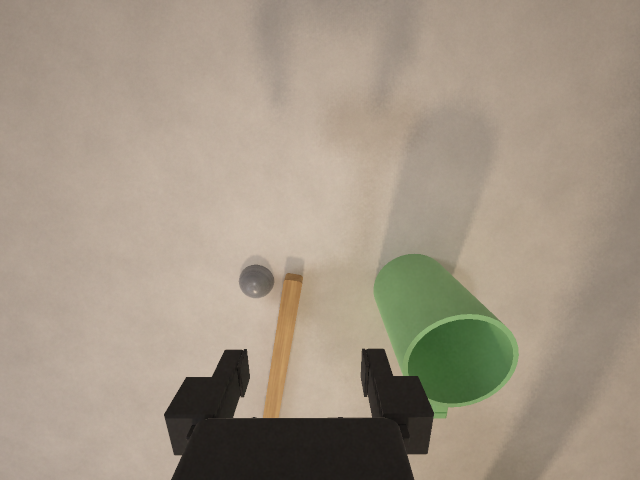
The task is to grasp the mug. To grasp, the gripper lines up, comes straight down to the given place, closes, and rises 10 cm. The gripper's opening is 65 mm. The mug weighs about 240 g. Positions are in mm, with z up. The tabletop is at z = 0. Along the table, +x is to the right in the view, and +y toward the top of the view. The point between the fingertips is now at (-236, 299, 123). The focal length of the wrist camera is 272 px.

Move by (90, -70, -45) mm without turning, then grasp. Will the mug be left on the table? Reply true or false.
false

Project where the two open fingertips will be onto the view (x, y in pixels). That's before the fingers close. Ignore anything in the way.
(380, 392) and (459, 391)

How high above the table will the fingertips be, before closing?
77 mm

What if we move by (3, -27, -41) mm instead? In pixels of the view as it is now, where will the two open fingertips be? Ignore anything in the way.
(269, 352) and (355, 351)

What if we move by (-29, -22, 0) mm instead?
(203, 392) and (310, 392)
